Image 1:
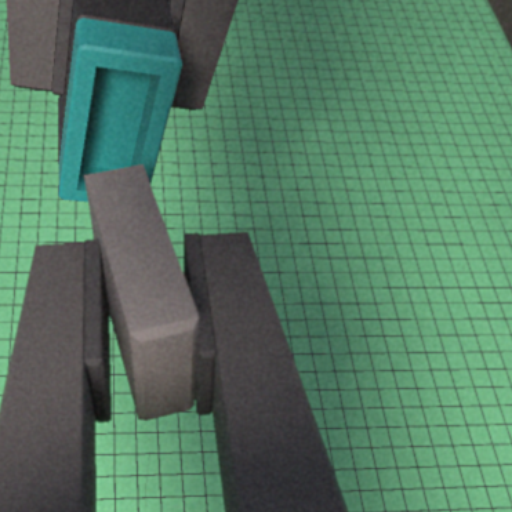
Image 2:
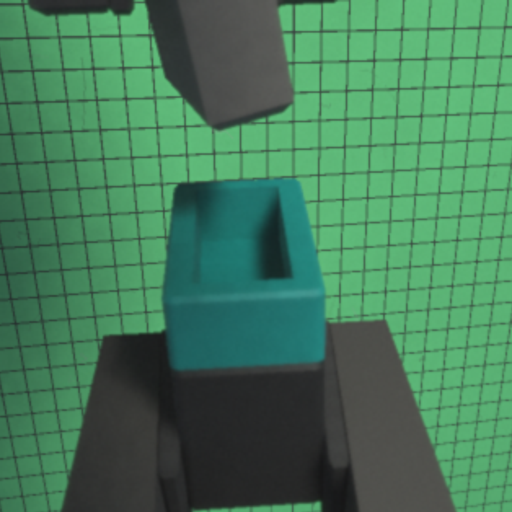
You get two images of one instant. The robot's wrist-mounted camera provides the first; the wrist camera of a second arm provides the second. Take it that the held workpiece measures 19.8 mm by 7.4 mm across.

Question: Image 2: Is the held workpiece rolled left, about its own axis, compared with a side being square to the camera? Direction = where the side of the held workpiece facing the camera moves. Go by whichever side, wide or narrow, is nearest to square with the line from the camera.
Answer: No
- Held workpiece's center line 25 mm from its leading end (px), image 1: (165, 373)
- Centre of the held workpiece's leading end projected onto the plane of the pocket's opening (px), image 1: (113, 170)
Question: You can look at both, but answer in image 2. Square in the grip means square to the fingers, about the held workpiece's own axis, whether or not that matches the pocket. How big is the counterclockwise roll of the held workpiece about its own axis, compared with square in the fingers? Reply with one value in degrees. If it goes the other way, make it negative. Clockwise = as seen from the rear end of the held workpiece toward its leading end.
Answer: 0
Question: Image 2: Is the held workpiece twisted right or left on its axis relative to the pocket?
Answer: Right
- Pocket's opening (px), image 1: (115, 136)
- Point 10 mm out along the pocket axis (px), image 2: (233, 120)
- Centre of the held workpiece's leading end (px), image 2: (225, 98)
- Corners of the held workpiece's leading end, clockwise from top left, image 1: (90, 174), (134, 166), (140, 258), (102, 266)
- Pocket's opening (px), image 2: (239, 229)
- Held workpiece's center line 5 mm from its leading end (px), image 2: (212, 40)
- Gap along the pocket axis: 10.3 mm
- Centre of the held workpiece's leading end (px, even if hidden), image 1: (117, 219)
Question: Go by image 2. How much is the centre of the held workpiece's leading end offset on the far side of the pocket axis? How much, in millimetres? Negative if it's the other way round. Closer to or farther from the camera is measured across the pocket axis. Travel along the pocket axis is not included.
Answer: 5.9
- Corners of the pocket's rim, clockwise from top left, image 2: (196, 190), (277, 186), (293, 278), (192, 284)
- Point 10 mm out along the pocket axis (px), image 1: (120, 185)
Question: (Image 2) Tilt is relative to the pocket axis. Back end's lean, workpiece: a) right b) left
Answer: b
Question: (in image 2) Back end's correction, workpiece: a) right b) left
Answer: a
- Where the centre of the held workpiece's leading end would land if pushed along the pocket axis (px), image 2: (232, 205)
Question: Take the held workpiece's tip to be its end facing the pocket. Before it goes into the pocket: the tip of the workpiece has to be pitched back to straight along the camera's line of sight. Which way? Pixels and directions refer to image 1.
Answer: Away from the lens
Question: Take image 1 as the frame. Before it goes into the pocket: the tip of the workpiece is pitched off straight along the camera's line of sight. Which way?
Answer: Toward the lens
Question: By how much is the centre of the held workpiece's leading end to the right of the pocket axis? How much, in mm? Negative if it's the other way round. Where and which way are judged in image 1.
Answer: -0.8
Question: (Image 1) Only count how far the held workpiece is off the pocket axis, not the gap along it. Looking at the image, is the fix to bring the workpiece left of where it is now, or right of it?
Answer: The fix is to bring it right.
